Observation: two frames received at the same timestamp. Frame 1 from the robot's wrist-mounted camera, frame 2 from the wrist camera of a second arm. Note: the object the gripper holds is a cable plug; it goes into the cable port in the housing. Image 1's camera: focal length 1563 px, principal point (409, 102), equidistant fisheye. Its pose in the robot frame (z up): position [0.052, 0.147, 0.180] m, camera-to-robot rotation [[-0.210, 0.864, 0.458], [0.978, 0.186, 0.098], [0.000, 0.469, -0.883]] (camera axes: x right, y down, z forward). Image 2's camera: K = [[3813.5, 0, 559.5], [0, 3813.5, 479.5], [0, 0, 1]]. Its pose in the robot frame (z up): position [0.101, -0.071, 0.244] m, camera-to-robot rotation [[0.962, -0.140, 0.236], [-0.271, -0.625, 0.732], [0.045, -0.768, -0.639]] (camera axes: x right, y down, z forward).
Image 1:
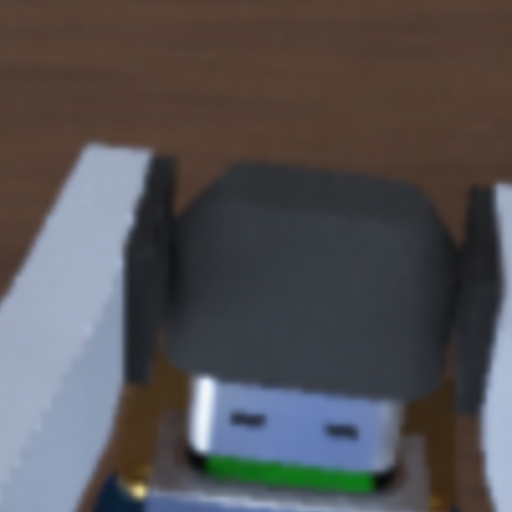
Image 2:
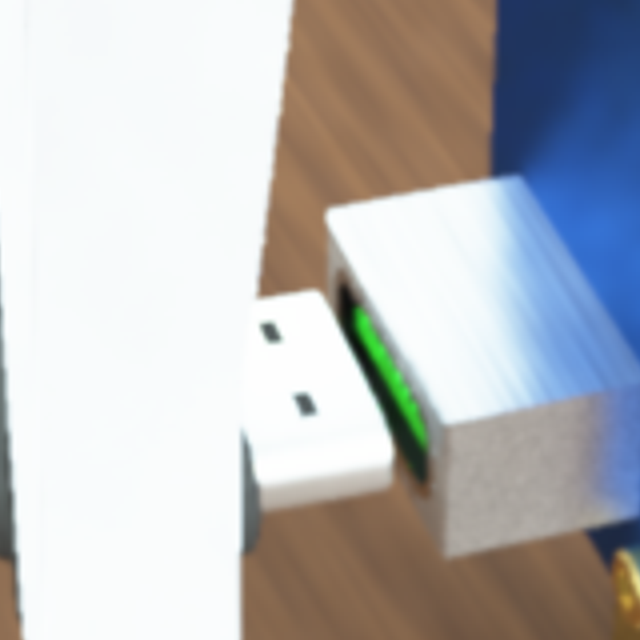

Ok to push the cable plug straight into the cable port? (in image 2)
Yes. It's lined up and straight, so slide it straight in.
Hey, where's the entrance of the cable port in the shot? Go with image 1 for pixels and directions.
(290, 462)
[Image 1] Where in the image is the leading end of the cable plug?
(291, 444)
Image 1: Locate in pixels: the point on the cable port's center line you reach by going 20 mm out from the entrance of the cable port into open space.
(306, 307)
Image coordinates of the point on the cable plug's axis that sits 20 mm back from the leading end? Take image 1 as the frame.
(312, 288)
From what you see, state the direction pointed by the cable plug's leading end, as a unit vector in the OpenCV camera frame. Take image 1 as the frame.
[-0.14, 0.87, 0.47]
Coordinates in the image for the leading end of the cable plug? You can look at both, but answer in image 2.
(352, 389)
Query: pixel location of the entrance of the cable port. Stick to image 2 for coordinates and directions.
(382, 382)
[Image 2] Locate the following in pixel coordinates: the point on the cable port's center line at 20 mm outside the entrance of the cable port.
(137, 431)
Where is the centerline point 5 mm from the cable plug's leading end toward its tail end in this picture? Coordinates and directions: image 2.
(291, 399)
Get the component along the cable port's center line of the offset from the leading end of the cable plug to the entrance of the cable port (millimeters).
2.5
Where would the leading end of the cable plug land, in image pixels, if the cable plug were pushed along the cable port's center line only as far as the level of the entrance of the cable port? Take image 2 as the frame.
(382, 382)
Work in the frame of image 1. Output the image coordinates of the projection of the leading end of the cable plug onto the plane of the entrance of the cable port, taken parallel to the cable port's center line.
(289, 462)
